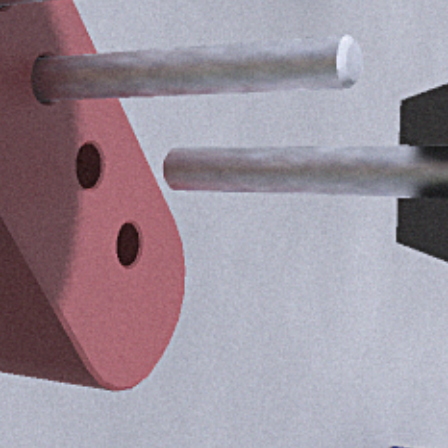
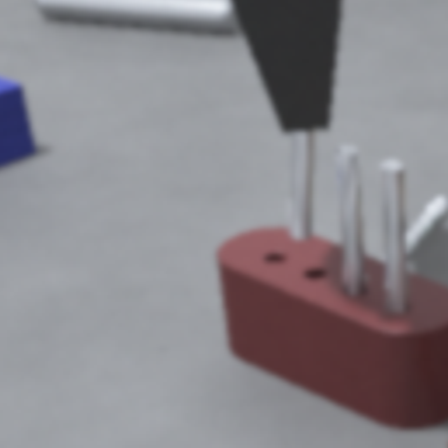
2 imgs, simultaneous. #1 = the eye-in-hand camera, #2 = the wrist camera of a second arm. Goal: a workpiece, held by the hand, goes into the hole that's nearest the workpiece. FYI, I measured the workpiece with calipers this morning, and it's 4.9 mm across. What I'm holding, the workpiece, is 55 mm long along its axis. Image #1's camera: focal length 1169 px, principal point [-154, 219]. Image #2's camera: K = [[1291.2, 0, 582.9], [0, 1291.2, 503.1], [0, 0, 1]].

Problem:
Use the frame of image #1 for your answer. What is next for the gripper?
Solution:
Swing the workpiece's rear end 6 deg away from the camera, pivoting on its tip. Move the workpiece 2.5 mm towards the camera. Then slide it straight in.
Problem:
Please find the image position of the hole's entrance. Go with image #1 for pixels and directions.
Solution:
[90, 165]
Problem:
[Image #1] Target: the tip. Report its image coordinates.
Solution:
[172, 168]
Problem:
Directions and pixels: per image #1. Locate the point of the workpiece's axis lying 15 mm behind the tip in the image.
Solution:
[293, 170]
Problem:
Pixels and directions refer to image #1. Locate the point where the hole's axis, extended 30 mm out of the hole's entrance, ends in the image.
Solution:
[346, 167]
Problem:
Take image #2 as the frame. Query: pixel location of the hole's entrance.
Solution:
[315, 273]
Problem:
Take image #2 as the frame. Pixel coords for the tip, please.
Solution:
[300, 237]
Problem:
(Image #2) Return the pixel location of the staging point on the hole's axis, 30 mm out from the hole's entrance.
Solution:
[304, 151]
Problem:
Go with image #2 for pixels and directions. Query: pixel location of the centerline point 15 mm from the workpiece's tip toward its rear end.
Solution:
[302, 175]
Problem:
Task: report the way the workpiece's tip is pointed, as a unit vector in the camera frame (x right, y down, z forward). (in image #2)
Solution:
[-0.15, 0.81, 0.57]
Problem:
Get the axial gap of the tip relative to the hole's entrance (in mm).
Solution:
9.2
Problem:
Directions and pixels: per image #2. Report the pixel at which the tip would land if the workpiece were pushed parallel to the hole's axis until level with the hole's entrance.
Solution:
[304, 273]
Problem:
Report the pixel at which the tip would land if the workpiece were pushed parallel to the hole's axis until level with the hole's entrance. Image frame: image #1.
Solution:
[102, 168]
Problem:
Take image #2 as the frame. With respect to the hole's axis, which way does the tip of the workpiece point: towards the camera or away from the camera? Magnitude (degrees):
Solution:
0 deg
